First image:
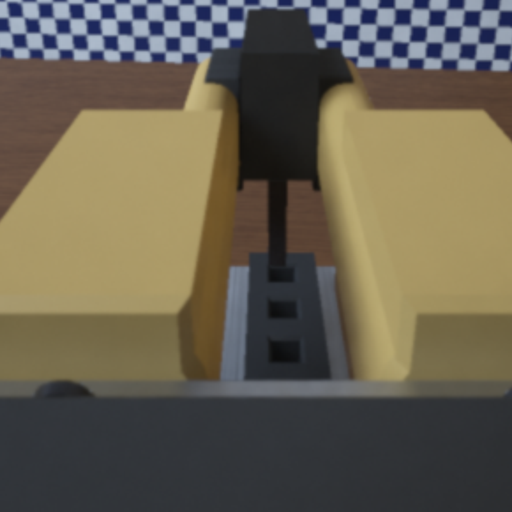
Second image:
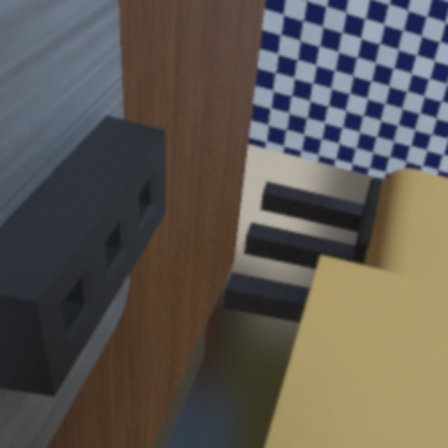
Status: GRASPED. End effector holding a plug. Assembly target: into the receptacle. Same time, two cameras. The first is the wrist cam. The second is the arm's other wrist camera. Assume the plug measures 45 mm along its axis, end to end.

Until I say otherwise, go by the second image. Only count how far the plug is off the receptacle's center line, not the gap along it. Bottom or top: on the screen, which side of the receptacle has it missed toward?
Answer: top
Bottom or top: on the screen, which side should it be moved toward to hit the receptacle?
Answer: bottom
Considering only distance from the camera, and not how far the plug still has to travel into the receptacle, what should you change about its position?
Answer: Move it closer to the camera
